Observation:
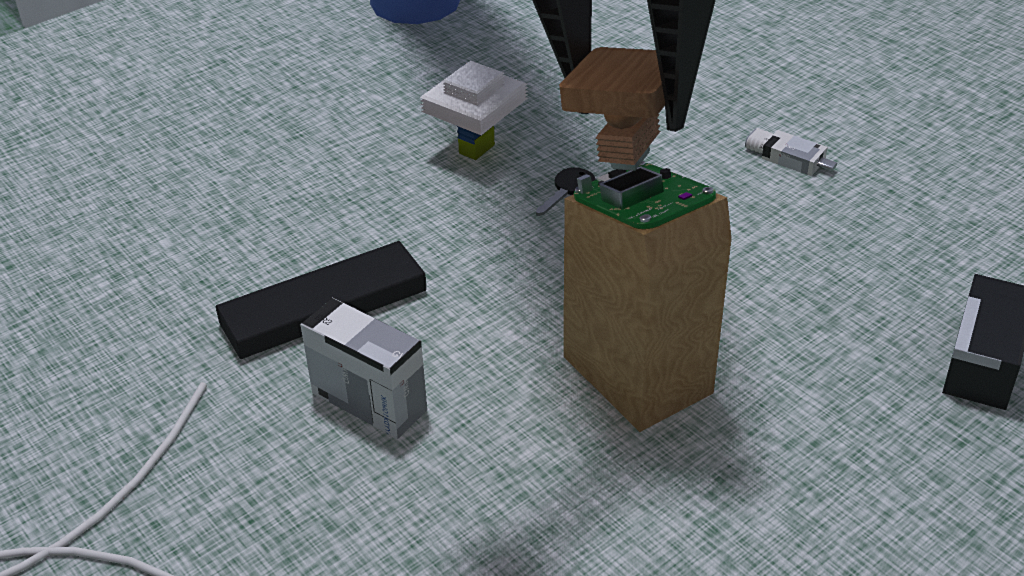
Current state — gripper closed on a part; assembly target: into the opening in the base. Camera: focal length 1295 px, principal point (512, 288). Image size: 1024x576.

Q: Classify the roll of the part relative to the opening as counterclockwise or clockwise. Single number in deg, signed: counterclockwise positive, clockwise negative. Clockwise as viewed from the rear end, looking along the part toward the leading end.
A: 32
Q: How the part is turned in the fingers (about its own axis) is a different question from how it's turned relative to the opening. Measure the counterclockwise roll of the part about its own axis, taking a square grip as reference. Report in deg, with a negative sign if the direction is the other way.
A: 21
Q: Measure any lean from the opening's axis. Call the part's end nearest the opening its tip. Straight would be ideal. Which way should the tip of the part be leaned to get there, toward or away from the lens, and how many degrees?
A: Toward the lens, 4°
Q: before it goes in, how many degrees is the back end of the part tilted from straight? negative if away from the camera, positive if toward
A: +4°
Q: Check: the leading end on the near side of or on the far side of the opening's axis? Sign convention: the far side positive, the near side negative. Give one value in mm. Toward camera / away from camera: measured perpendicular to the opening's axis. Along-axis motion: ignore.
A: -1.7
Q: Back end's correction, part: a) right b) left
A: b
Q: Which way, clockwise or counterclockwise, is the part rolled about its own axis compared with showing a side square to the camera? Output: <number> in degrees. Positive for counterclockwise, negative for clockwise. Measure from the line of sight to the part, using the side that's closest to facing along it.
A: -23
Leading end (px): (630, 160)
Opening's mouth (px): (630, 179)
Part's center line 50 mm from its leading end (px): (623, 72)
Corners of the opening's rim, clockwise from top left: (602, 183), (639, 167), (658, 175), (620, 191)
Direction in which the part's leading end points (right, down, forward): [0.12, 0.84, 0.52]
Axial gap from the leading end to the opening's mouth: 11.3 mm
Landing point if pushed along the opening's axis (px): (633, 180)
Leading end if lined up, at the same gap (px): (627, 159)
